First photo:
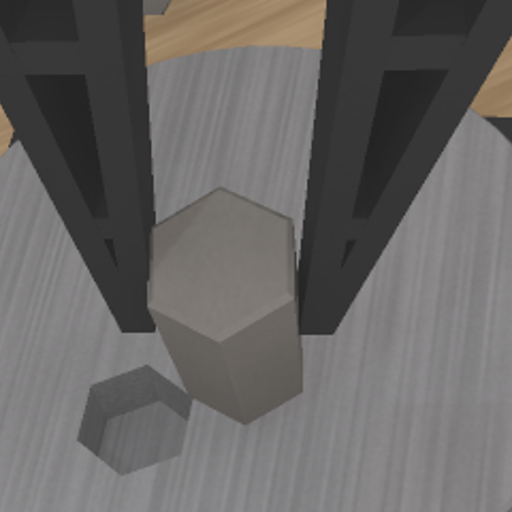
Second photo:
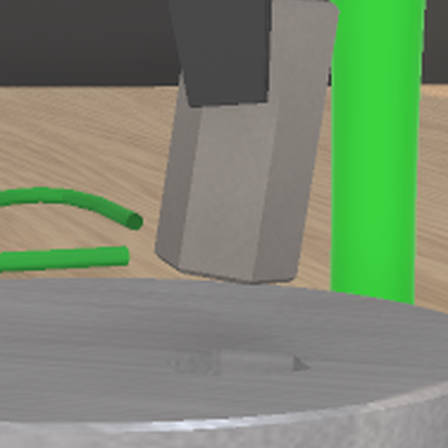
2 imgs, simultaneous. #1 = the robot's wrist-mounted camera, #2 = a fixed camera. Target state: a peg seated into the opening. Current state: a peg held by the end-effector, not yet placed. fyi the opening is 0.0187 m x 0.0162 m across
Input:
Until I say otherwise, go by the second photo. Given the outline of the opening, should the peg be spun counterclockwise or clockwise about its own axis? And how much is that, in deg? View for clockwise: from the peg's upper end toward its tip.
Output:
clockwise, 10°
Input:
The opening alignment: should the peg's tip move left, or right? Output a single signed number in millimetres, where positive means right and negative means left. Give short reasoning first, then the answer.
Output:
Tip at [224, 270], opening at [236, 363]
Gap along the axis ≈ 8.6 mm
Pushed straight in, it lands at [223, 337]
Its miss has a component of 12.9 px left
Scale that way ≈ 8.14 px/mm
Offset = 12.9 / 8.14 = 1.6 mm
=> 1.6
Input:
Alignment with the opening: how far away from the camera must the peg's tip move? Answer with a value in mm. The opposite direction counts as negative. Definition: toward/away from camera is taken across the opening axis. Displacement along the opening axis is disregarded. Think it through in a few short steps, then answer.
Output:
The second photo: tip at [224, 270], opening at [236, 363]
The first photo: tip at [245, 364], opening at [134, 419]
Let g be the gap along the axis, d the offset away from the second photo's camera, and s the offset to the right in the second photo
s ≈ -1.6 mm
In the second photo it looks 11.7 mm out along the axis: 0.98 g + 0.19 d = 11.7
In the first photo it looks 17.5 mm across the axis (right is positive): 0.97 d - 0.25 s = 17.5
Solving: g = 8.5 mm, d = 17.6 mm
=> -17.6
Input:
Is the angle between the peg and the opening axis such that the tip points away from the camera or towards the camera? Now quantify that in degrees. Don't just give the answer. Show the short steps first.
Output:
If it were straight, the peg would be seen about 82° from end-on
It's seen about 80° from end-on
Its upper end leans 82 - 80 = 2° towards the camera, so its tip points away from the camera
=> away, 2°
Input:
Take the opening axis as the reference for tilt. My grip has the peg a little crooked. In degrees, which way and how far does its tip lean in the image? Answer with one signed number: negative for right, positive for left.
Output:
8°
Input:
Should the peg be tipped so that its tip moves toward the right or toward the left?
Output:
Its tip should move toward the right.
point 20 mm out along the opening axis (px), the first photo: [109, 357]
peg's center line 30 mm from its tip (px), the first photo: [224, 279]
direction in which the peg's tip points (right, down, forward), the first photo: [0.19, 0.24, 0.95]
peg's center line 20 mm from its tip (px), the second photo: [248, 113]
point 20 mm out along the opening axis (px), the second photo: [237, 195]
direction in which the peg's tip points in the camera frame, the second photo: [-0.16, 0.97, 0.18]
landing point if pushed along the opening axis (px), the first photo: [249, 390]
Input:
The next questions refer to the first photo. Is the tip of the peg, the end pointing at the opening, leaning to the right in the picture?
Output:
Yes
